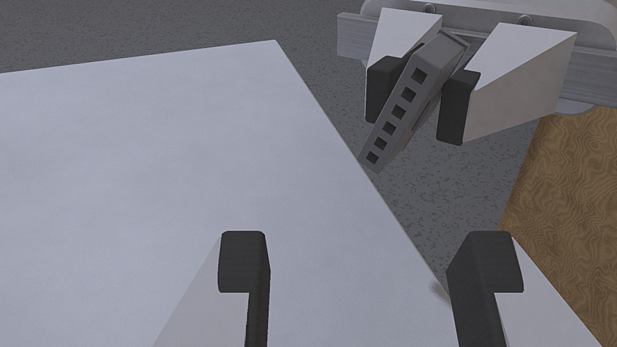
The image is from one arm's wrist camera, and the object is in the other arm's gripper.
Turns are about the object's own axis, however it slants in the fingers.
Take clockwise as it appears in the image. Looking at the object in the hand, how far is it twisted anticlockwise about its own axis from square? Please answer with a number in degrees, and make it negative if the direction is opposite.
-22.9
